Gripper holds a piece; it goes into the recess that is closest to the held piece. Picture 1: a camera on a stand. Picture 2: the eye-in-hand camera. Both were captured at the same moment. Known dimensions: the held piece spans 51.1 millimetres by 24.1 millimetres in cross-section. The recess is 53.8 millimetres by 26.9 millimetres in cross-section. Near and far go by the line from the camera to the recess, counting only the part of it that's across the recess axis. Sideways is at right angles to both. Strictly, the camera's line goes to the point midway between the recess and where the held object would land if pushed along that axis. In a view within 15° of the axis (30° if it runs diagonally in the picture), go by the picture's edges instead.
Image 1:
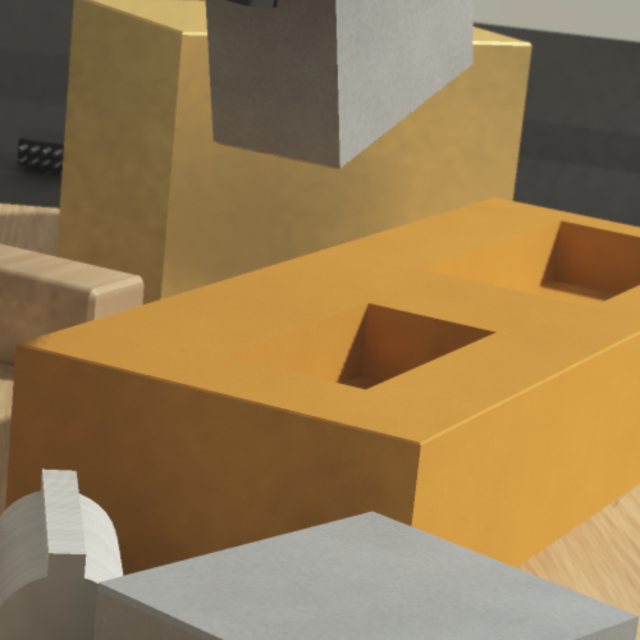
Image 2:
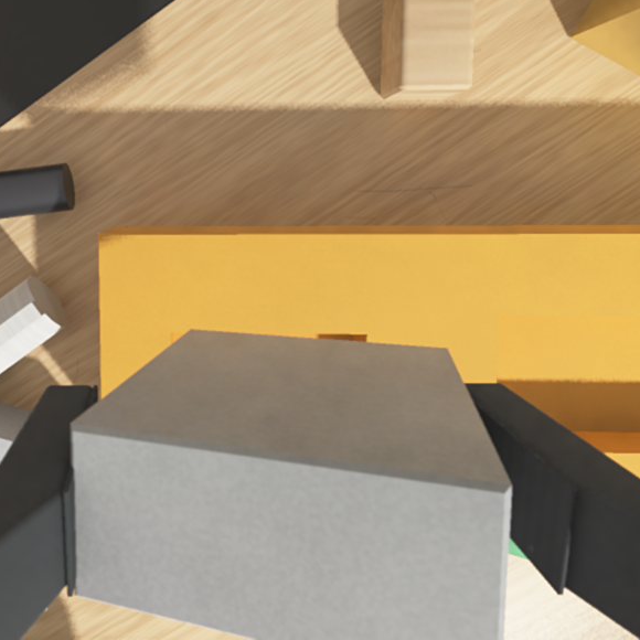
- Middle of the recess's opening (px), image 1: (367,343)
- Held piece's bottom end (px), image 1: (348,104)
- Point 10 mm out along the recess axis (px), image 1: (373,288)
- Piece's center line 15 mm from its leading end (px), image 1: (346,23)
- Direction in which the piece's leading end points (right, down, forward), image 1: [-0.03, 0.86, 0.52]
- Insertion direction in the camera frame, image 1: [-0.13, 0.95, 0.28]
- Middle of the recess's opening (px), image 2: (267,380)
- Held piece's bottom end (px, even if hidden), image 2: (309,393)
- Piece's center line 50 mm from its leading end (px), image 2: (270,523)
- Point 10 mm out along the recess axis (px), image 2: (271,393)
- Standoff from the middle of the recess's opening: 40.5 mm
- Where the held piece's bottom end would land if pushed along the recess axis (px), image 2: (283,343)
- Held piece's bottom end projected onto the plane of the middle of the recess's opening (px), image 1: (325,327)

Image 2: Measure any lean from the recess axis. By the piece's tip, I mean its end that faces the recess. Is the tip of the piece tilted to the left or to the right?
The tip is tilted to the right.

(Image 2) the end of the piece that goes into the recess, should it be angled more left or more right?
left

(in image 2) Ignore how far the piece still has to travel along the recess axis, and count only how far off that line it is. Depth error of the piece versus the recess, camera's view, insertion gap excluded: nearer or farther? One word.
nearer

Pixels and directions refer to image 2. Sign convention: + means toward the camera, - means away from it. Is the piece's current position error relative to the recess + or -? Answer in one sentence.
The error is +.

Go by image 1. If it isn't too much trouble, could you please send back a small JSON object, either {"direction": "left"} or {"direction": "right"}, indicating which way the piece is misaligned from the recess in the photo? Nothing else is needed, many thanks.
{"direction": "left"}

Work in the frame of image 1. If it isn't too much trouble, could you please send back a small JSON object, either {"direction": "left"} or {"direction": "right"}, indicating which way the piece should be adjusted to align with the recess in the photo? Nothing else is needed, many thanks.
{"direction": "right"}
